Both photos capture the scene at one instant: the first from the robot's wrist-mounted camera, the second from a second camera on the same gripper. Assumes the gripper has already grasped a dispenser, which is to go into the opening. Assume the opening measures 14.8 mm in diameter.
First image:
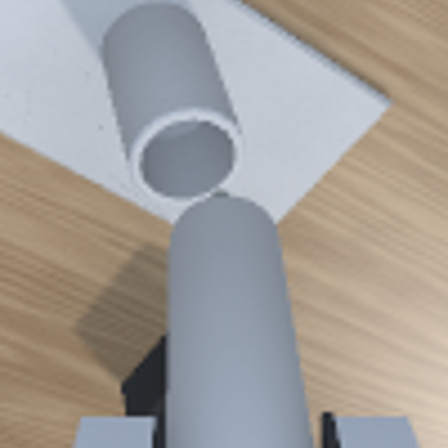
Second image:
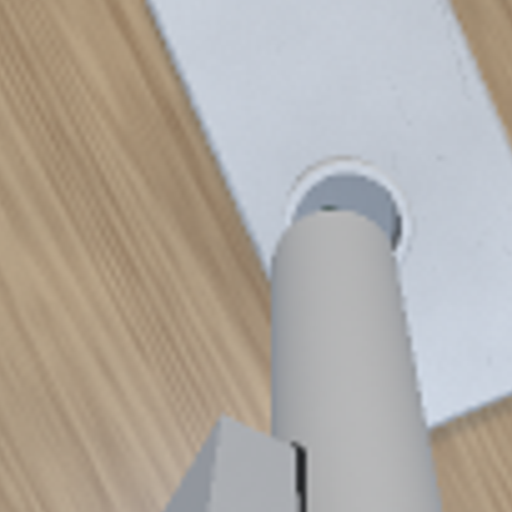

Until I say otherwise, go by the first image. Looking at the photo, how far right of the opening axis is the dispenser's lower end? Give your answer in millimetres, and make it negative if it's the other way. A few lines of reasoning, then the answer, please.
Tip at (220, 196), opening at (188, 160)
Gap along the axis ≈ 8.7 mm
Pushed straight in, it lands at (209, 162)
Its miss has a component of 20.0 px right
Scale that way ≈ 6.6 px/mm
Offset = 20.0 / 6.6 = 3.0 mm
Answer: 3.0

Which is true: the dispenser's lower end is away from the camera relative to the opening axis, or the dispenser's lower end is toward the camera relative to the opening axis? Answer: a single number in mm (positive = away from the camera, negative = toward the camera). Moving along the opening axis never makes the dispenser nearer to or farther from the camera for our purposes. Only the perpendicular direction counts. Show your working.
Tip at (220, 196), opening at (188, 160)
Gap along the axis ≈ 8.7 mm
Pushed straight in, it lands at (209, 162)
Its miss has a component of 8.6 px away from the camera
Scale that way ≈ 5.24 px/mm
Offset = 8.6 / 5.24 = 1.6 mm
Answer: 1.6

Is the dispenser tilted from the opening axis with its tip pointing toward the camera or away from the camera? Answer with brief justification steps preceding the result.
If it were straight, the dispenser would be seen about 39° from end-on
It's seen about 22° from end-on
Its back end leans 39 - 22 = 17° toward the camera, so its tip points away from the camera
Answer: Away
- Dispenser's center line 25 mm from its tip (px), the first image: (226, 268)
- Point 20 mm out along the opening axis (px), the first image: (213, 242)
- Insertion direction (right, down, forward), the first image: [-0.17, -0.61, 0.77]
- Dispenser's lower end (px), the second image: (328, 214)
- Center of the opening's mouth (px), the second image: (347, 227)
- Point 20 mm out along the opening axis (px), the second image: (350, 237)
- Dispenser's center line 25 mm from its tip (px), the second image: (335, 292)
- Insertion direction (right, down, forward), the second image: [0.03, -0.09, 1.00]
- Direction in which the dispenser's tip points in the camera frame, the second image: [0.00, -0.39, 0.92]
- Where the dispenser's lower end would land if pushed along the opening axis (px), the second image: (328, 210)

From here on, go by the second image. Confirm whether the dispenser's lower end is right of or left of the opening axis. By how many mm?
Left, 2.6 mm
